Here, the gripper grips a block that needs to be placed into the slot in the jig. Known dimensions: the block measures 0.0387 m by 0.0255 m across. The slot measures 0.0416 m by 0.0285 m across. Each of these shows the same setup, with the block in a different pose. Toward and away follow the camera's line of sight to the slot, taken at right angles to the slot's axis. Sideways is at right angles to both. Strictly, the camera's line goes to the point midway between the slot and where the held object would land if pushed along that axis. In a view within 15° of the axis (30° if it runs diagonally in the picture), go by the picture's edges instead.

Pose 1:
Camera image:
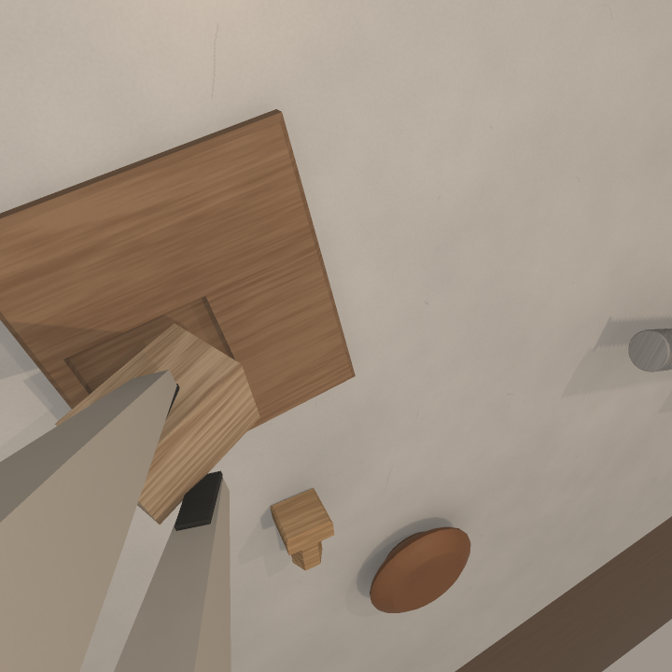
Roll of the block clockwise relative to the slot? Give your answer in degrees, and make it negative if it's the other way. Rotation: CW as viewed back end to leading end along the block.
0.0
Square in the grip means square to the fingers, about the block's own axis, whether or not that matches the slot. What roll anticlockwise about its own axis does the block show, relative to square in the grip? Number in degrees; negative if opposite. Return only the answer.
10.1
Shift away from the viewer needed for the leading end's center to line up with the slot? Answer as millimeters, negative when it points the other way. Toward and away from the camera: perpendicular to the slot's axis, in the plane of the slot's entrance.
-1.6
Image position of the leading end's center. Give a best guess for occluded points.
(136, 397)
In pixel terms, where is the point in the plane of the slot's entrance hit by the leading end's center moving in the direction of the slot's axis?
(131, 375)
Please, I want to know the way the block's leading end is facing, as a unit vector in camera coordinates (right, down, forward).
[-0.80, -0.42, 0.44]

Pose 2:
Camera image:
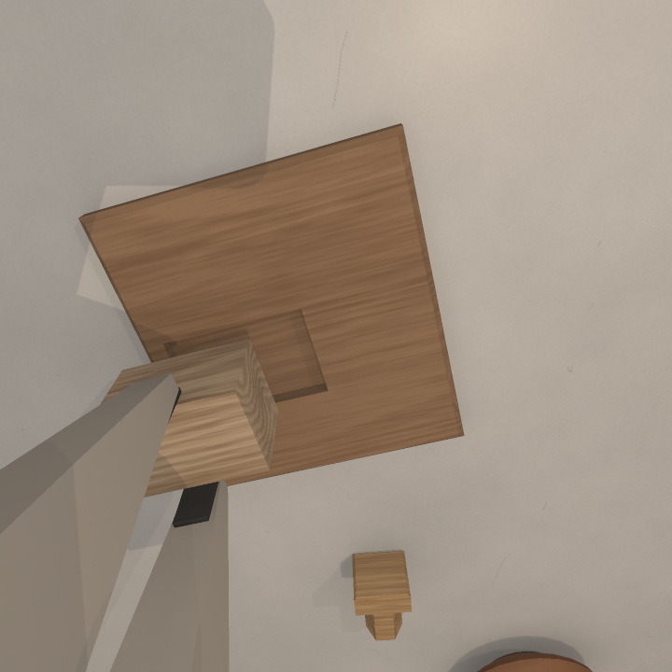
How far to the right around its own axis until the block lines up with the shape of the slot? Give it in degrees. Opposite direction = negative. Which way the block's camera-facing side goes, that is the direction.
0.0
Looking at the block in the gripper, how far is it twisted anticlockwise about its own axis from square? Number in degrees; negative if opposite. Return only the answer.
0.0
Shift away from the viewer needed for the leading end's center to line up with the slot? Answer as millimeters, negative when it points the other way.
-9.7
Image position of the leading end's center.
(202, 390)
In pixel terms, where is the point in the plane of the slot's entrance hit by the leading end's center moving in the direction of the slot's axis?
(205, 383)
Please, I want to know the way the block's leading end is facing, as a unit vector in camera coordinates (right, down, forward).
[-0.01, -0.48, 0.88]

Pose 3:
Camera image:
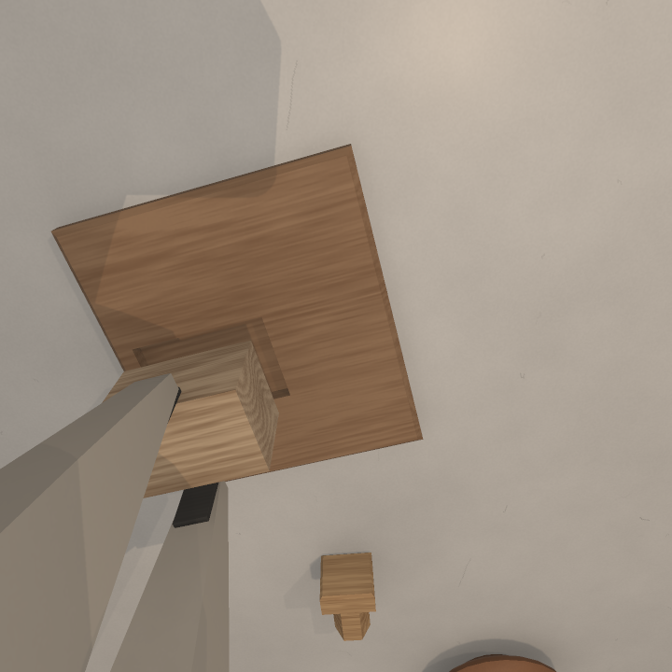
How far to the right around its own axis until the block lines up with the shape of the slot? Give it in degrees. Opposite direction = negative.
0.0
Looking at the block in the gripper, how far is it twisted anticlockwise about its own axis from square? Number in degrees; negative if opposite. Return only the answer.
0.0
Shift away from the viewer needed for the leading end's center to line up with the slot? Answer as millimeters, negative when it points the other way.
-0.9
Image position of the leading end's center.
(203, 392)
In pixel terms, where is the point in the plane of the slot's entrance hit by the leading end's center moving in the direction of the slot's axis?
(210, 374)
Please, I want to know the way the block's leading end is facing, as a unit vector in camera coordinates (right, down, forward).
[0.00, -0.45, 0.89]

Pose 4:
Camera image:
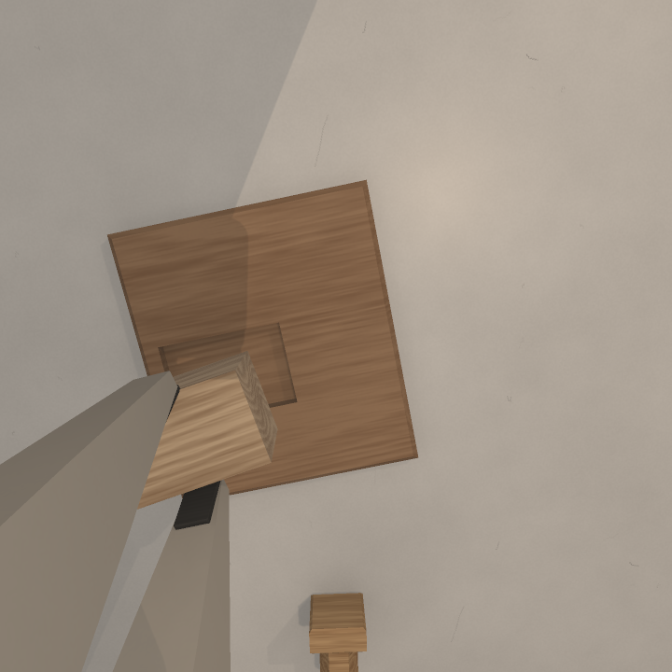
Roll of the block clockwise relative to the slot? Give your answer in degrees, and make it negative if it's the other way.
-7.5
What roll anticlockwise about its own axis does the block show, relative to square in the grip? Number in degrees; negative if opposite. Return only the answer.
2.3
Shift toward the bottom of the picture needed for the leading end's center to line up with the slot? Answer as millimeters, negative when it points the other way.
-4.9
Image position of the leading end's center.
(201, 411)
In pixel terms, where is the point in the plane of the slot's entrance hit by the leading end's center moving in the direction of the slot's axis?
(217, 389)
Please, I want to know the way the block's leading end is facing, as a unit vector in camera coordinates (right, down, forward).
[-0.04, -0.16, 0.99]

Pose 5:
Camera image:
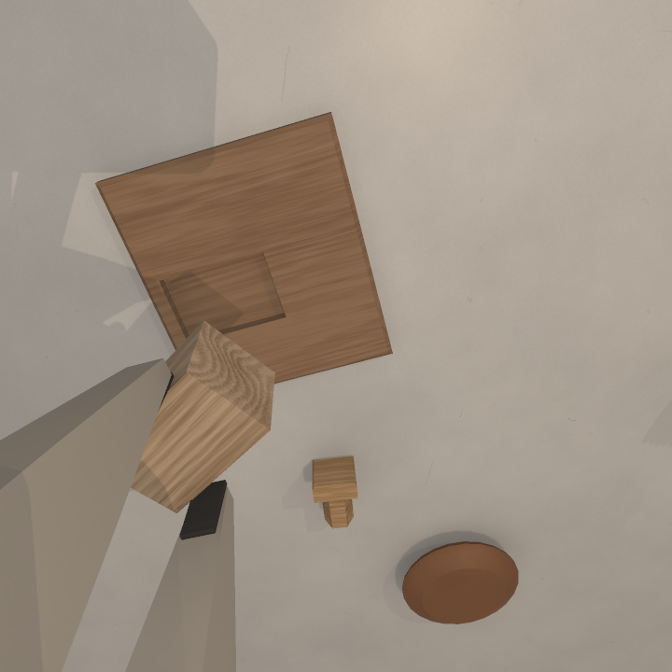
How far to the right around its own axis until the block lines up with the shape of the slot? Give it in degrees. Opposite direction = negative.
30.6
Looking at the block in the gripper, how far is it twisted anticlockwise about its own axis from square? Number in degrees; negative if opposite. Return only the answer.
30.6
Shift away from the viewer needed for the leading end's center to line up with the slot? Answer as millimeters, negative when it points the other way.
-2.2
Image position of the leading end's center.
(198, 389)
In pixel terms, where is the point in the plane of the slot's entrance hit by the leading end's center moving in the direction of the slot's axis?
(225, 305)
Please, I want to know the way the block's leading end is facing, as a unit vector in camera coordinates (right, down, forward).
[-0.06, -0.49, 0.87]
